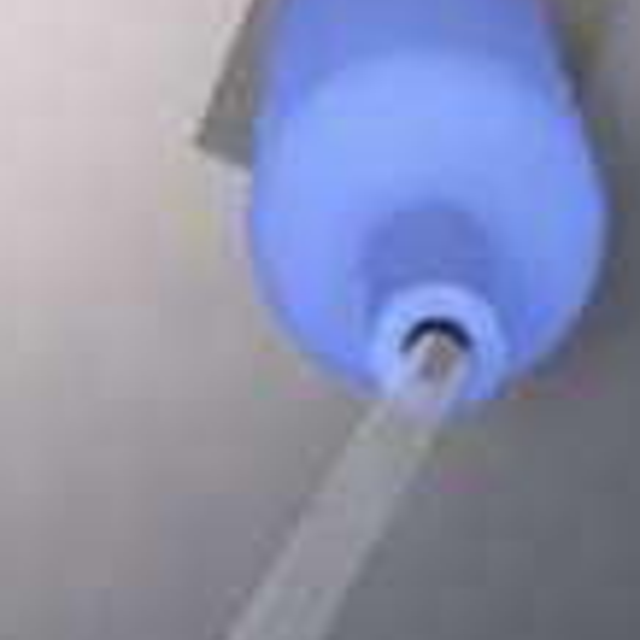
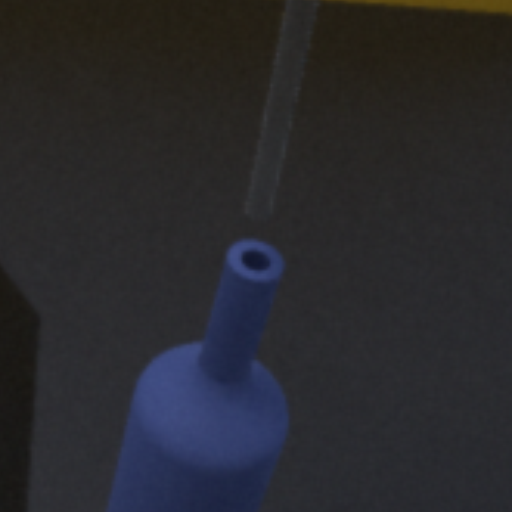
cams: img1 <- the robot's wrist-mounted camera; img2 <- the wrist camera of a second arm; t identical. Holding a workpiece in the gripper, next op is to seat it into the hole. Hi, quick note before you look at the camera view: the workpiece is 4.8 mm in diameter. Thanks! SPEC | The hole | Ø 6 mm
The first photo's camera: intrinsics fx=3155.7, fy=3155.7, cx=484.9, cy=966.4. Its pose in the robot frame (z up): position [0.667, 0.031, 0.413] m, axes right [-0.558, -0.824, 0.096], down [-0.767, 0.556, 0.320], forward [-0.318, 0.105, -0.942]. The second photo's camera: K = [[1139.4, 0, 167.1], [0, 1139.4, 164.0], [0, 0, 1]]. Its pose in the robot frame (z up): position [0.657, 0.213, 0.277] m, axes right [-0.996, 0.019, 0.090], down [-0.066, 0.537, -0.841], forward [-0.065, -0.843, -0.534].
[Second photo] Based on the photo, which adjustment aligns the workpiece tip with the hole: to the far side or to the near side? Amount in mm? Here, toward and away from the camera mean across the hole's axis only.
0.5 mm to the near side

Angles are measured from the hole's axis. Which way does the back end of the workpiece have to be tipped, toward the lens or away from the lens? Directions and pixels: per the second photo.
Away from the lens

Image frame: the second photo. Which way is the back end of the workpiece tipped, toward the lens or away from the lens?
Toward the lens

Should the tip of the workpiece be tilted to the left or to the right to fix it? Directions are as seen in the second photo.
The tip should be tilted to the left.
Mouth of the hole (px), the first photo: (437, 350)
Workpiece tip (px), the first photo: (438, 361)
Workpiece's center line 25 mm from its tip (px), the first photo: (383, 455)
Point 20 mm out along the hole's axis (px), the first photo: (444, 417)
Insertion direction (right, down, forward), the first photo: [-0.04, -0.44, 0.90]
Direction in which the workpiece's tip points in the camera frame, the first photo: [0.15, -0.45, 0.88]
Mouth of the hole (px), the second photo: (255, 260)
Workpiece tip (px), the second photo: (258, 212)
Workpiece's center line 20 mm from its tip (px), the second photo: (273, 142)
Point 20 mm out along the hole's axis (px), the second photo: (278, 184)
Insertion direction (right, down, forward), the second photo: [-0.16, 0.76, 0.62]
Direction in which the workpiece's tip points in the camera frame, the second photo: [-0.07, 0.66, 0.75]
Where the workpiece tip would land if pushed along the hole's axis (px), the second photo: (245, 255)
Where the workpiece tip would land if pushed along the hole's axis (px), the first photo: (435, 325)

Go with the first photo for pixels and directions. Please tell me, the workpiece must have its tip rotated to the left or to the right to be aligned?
To the left.

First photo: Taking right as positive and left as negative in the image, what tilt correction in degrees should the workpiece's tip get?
-11°
